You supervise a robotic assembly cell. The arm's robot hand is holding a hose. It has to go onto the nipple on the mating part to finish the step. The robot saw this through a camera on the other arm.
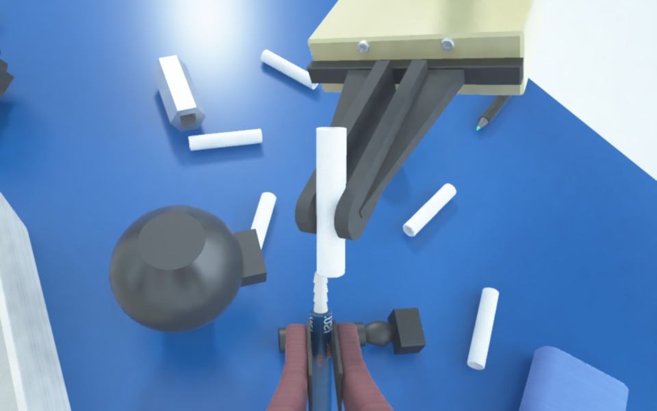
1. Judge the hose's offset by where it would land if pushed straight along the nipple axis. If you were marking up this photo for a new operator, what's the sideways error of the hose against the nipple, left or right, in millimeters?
Right, 3.3 mm

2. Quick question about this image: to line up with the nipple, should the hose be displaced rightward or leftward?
It should be displaced leftward.

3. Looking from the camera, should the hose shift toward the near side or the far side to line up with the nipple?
Far side
